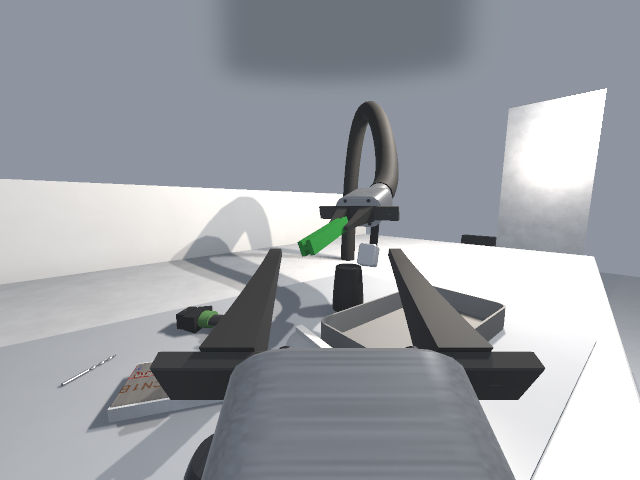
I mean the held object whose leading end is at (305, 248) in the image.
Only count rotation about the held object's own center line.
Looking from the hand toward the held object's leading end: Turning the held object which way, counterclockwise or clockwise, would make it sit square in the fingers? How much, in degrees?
14° counterclockwise

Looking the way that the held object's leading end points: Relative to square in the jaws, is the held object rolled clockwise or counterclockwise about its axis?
Clockwise
